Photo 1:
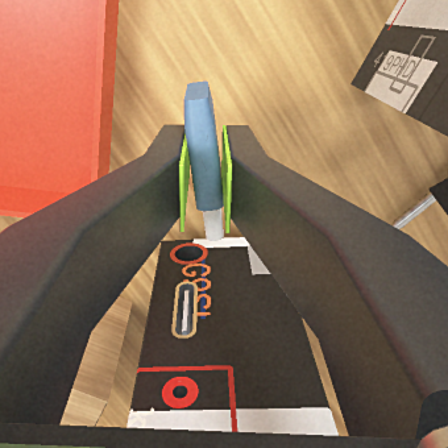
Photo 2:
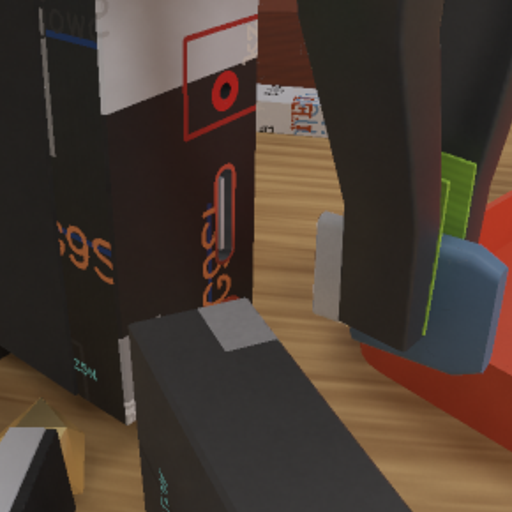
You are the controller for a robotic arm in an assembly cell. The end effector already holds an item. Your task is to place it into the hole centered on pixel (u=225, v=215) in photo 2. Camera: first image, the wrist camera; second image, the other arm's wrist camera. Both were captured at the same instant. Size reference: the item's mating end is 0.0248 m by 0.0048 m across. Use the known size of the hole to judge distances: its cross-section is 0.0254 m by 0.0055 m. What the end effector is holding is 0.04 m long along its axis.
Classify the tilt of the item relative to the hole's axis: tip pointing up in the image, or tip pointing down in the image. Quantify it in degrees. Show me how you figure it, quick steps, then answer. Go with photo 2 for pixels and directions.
Tip at (319, 263)
30 mm back along its center line: (450, 307)
If it were straight, that would be at (445, 313)
The difference has a component of 7.9 px up in the image
At about 5.08 px/mm, that's 7.9 / 5.08 = 1.6 mm
Its rear end leans asin(1.6 / 30) = 3° that way, so its tip points down in the image
Final answer: down, 3°
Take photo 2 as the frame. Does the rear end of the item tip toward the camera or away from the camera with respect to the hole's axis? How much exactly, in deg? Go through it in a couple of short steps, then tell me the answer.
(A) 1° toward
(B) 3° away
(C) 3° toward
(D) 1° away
If it were straight, the item would be seen about 63° from end-on
It's seen about 66° from end-on
Its rear end leans 66 - 63 = 3° away from the camera, so its tip points toward the camera
Final answer: B
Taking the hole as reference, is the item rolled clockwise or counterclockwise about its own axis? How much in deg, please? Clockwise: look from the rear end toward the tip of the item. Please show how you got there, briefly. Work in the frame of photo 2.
Across its tip, its midline runs from (316, 311) to (322, 212)
Matched to the hole, that would run from (317, 311) to (322, 212)
So it's rolled about 0°
Final answer: 0°
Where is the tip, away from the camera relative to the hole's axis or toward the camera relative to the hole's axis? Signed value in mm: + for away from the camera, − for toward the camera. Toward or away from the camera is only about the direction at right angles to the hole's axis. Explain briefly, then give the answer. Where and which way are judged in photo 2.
Photo 2: tip at (319, 263), hole at (225, 215)
Photo 1: tip at (214, 219), hole at (185, 307)
Let g be the gap along the axis, d the offset away from photo 2's camera, and s the offset downward in photo 2
s ≈ 2.2 mm
In photo 2 it looks 22.4 mm out along the axis: 0.83 g + 0.56 d = 22.4
In photo 1 it looks 10.7 mm across the axis (right is positive): -0.75 d + 0.66 s = 10.7
Solving: g = 35.3 mm, d = -12.3 mm
Final answer: -12.3
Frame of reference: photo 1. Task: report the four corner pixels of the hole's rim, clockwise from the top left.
(179, 284), (194, 283), (192, 335), (174, 335)
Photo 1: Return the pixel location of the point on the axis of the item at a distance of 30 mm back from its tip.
(201, 123)
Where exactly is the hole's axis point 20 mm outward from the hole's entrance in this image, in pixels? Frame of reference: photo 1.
(181, 255)
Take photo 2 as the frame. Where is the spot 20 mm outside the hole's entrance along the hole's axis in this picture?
(290, 241)
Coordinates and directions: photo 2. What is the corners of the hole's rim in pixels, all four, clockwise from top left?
(217, 173), (232, 165), (231, 254), (218, 263)
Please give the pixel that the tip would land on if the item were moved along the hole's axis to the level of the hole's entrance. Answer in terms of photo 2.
(194, 213)
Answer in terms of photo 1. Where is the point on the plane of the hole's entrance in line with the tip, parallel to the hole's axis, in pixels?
(219, 317)
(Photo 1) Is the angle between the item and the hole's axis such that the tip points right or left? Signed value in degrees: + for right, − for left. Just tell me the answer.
4
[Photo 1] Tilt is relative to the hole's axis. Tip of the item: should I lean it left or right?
Left.
